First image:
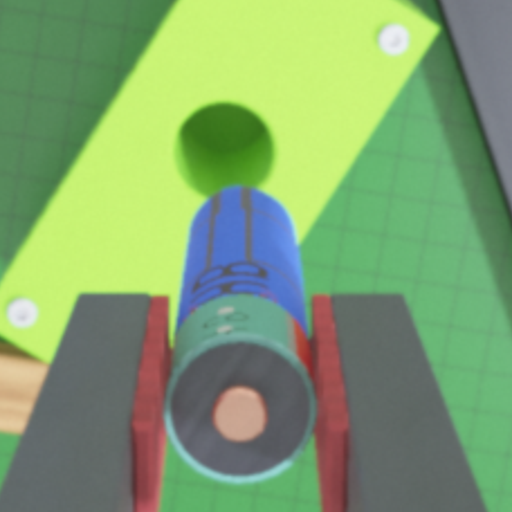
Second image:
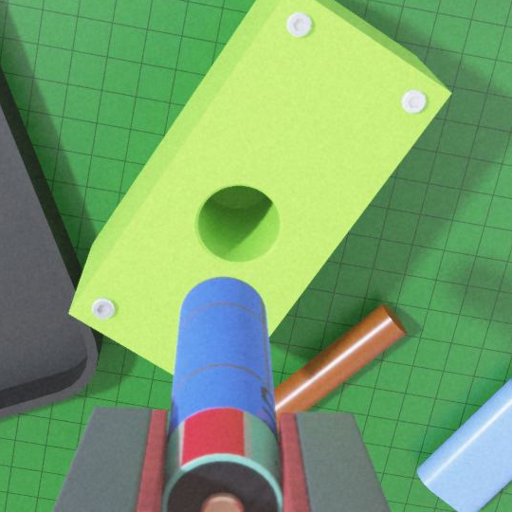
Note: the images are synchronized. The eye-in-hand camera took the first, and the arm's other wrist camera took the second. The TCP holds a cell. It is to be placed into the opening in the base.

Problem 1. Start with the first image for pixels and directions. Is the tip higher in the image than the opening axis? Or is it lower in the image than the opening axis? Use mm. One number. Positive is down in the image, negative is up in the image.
0.9
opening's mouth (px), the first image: (223, 151)
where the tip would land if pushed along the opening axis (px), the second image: (223, 221)
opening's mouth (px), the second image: (239, 225)
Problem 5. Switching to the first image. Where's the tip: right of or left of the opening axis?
right
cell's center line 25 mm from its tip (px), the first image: (241, 308)
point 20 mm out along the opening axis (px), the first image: (221, 184)
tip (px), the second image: (223, 315)
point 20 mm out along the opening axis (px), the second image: (240, 263)
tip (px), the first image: (241, 238)
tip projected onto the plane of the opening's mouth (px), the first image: (242, 156)
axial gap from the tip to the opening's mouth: 43.5 mm
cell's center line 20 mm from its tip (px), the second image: (222, 377)
